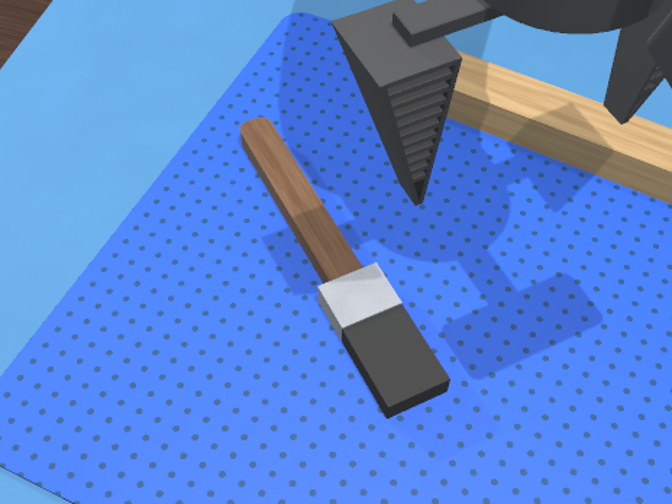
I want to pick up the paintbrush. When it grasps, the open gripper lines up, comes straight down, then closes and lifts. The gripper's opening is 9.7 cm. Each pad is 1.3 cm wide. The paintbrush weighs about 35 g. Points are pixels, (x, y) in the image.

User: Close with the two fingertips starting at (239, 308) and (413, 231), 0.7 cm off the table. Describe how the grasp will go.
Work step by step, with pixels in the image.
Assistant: Way in: clear.
The fingers overlap it by 0.5 cm from their tips.
Width at the pads: 1.7 cm
Once gripped, the pads press on it head-on.
Weight: about 35 g
Center of mass: (337, 267), 0.0 cm horizontally from the middle of where it's gripped
The pads can hold that.
Answer: It's held firmly, and lifts cleanly.
